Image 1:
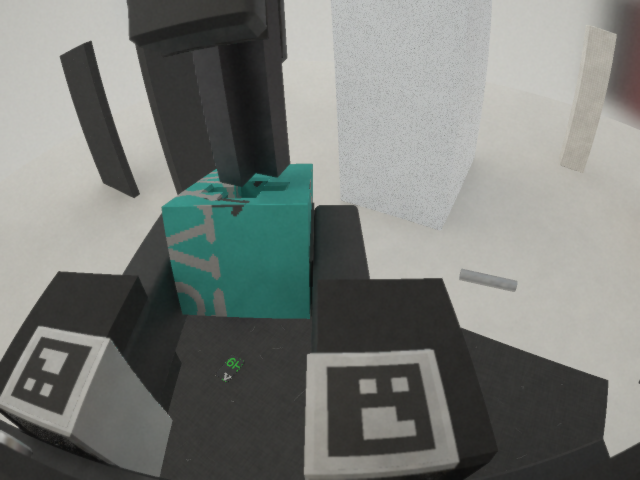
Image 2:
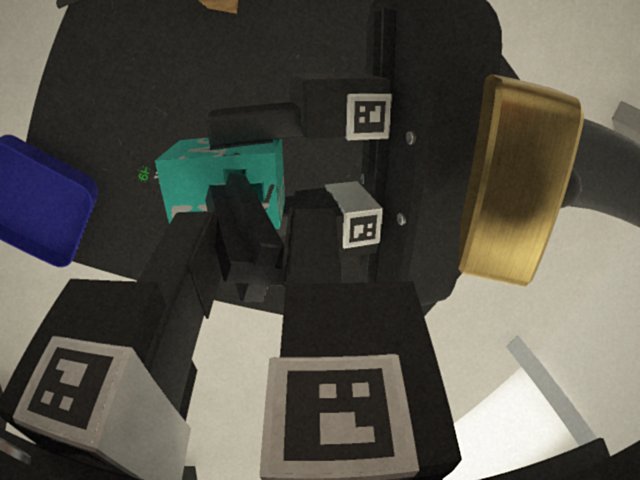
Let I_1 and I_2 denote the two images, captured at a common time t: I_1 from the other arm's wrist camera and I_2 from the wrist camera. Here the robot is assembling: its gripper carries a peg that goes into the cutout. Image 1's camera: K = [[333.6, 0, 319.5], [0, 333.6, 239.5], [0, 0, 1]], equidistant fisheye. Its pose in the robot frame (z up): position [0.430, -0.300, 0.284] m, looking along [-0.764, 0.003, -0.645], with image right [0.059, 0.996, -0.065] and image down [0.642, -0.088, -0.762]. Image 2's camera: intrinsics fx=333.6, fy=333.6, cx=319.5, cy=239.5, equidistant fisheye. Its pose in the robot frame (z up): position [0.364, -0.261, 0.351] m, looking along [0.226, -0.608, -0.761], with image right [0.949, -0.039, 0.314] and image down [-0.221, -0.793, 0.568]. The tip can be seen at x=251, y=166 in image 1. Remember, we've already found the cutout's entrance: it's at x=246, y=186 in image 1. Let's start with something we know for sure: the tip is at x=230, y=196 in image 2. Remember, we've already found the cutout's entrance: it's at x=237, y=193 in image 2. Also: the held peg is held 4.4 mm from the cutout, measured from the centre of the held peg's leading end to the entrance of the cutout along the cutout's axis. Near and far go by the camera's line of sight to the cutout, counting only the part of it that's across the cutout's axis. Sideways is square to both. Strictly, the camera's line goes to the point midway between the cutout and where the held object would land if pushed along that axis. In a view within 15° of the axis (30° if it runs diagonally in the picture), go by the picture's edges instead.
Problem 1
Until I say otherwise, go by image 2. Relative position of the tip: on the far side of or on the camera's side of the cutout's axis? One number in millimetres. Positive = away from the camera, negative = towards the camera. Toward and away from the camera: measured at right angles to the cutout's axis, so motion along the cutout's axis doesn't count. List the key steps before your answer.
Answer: Image 2: tip at x=230, y=196, cutout at x=237, y=193
Image 1: tip at x=251, y=166, cutout at x=246, y=186
Let g be the gap along the axis, d the offset away from image 2's camera, and s the offset to the right in image 2
s ≈ -1.9 mm
In image 2 it looks 1.7 mm out along the axis: 0.47 g + 0.88 d + 0.02 s = 1.7
In image 1 it looks 4.5 mm out along the axis: 0.97 g + 0.16 d - 0.17 s = 4.5
Solving: g = 4.4 mm, d = -0.4 mm
So: -0.4
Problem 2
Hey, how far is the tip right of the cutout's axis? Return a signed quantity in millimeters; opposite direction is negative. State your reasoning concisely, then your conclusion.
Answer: Tip at x=230, y=196, cutout at x=237, y=193
Gap along the axis ≈ 4.4 mm
Pushed straight in, it lands at x=233, y=190
Its miss has a component of 5.3 px left
Scale that way ≈ 2.84 px/mm
Offset = 5.3 / 2.84 = 1.9 mm
So: -1.9
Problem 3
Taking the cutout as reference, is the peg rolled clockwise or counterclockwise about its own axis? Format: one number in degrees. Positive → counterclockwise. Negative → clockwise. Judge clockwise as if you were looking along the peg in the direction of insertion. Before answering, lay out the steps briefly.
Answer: Across its tip, its midline runs from x=208, y=192 to x=252, y=199
Matched to the cutout, that would run from x=208, y=200 to x=252, y=191
So it's rolled about 23° clockwise
So: -23
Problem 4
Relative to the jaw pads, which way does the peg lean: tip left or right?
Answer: left
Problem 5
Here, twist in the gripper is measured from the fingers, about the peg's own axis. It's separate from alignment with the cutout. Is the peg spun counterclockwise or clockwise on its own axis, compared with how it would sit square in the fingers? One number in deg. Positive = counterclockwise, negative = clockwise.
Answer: -23
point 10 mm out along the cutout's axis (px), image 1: x=243, y=142
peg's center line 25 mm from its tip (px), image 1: x=235, y=57
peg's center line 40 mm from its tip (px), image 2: x=257, y=266
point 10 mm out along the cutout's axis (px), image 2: x=231, y=206
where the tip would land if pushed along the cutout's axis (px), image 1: x=253, y=185
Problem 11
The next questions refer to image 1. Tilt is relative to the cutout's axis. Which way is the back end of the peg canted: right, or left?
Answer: It's canted left.
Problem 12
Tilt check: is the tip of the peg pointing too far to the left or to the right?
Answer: right
